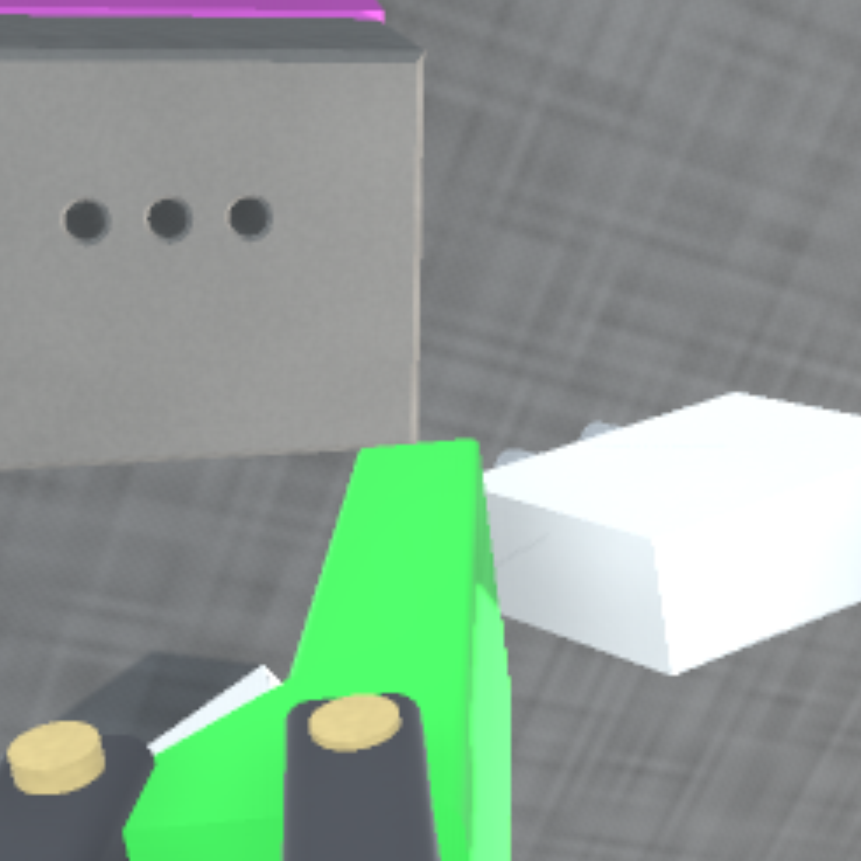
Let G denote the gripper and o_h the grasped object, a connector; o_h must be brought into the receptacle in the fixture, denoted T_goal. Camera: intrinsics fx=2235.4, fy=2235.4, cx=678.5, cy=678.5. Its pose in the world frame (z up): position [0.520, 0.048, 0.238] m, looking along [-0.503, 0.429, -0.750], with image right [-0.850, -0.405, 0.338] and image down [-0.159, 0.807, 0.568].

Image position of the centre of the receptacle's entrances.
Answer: [168, 219]

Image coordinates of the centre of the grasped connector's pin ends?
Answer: [511, 468]

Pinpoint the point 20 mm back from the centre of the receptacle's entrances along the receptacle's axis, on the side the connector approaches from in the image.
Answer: [204, 271]

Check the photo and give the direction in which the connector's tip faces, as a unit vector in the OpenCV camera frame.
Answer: [-0.60, -0.22, 0.77]

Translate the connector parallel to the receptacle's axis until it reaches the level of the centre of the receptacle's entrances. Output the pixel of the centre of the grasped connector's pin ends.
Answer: [320, 253]

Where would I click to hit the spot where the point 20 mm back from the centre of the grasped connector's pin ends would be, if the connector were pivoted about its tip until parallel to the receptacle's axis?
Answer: [595, 563]

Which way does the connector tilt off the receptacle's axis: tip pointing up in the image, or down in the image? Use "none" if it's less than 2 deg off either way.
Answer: Down

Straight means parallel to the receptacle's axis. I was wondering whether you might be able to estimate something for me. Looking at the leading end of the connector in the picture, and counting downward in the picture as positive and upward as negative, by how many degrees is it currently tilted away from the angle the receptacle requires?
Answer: +8°

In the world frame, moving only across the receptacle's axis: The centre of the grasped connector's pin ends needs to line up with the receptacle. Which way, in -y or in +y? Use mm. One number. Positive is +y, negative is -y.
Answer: 1.1

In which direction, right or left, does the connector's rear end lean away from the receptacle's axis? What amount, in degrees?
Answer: Right, 16 deg

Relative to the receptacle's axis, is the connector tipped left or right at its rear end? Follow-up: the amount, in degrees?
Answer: Right, 16 deg

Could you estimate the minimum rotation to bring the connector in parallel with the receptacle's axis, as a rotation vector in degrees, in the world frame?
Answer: [-14, 12, 3]

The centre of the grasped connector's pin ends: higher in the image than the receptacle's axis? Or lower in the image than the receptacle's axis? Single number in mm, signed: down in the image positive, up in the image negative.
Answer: 4.8

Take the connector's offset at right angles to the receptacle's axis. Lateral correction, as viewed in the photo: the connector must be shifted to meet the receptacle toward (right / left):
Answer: Left

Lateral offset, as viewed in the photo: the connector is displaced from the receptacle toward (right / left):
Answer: Right

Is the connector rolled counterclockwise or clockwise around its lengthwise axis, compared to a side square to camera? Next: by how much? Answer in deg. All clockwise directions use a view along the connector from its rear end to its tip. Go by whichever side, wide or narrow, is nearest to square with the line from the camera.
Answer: Counterclockwise, 28 deg

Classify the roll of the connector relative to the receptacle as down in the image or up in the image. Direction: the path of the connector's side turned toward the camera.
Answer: Down

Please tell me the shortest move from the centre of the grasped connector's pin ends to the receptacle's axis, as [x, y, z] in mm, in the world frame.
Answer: [15.6, 1.1, -0.7]
